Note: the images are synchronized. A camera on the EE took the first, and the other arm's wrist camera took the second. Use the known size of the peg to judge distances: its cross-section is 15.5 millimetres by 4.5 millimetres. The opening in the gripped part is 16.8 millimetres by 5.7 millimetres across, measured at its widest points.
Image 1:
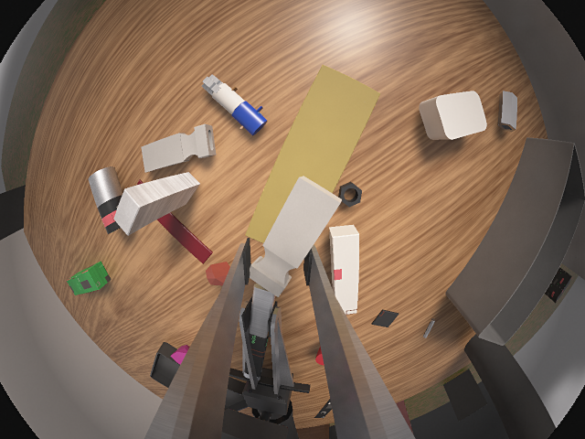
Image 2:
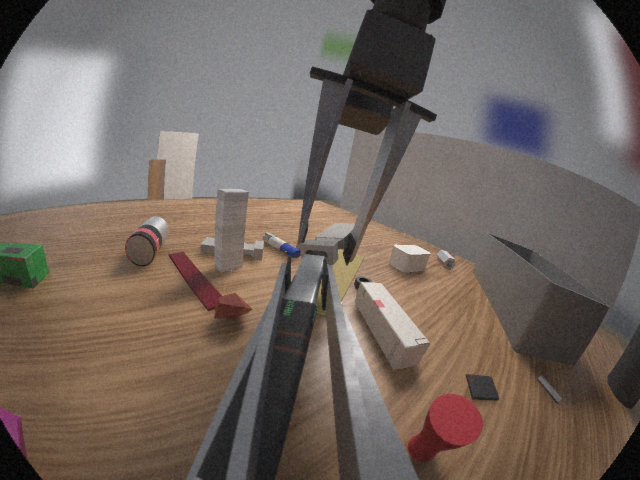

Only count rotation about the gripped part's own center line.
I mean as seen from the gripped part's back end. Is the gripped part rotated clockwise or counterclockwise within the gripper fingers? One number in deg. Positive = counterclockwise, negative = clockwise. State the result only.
-23.7
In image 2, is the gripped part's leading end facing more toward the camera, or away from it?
Toward
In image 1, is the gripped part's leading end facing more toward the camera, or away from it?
Away
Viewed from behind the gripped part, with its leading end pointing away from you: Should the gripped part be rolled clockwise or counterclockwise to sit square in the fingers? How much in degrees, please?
23.7 degrees counterclockwise
